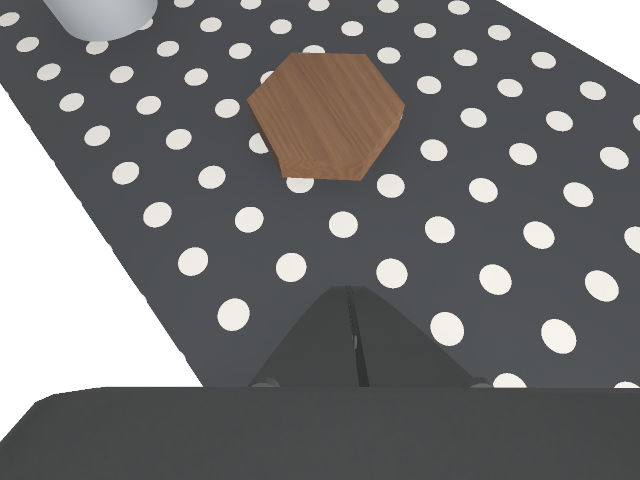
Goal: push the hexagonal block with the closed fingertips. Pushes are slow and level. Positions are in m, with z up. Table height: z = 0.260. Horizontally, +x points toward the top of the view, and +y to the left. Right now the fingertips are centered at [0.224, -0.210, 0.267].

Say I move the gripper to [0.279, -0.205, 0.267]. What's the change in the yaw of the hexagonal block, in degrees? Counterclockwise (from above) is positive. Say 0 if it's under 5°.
0
